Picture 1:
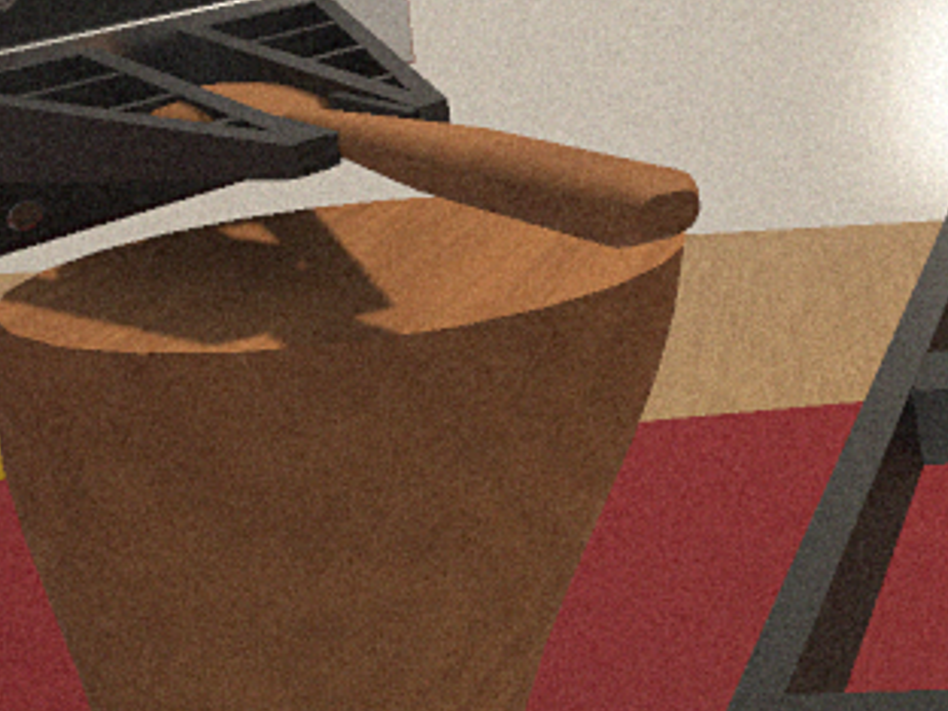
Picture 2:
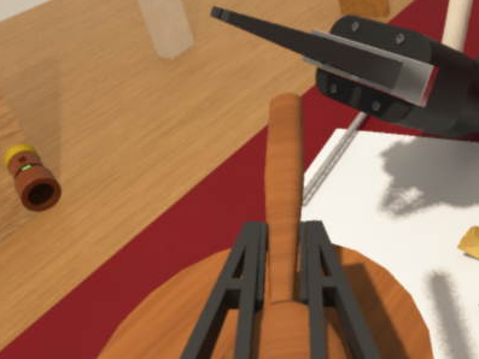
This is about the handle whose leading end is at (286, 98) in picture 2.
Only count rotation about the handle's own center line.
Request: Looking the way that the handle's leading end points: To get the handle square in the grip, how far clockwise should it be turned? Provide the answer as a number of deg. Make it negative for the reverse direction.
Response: 11

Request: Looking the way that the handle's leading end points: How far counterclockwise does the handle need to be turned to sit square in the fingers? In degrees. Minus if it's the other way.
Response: -11

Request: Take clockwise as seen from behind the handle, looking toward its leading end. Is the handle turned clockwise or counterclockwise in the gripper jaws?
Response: Counterclockwise
